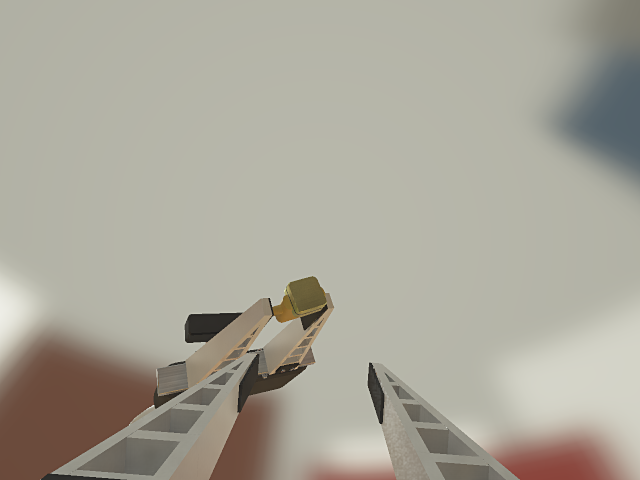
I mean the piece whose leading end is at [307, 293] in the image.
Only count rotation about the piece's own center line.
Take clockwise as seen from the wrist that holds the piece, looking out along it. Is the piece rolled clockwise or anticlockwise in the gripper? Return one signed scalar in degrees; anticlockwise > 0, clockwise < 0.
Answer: -7.7
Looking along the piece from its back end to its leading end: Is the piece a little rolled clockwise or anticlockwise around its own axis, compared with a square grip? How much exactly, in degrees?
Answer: Clockwise, 7.7°
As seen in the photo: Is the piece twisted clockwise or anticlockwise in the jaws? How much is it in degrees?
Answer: Anticlockwise, 7.7°
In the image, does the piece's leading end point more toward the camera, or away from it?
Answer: Toward
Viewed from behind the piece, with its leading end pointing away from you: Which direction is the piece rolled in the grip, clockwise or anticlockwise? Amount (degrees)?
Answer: Clockwise, 7.7°
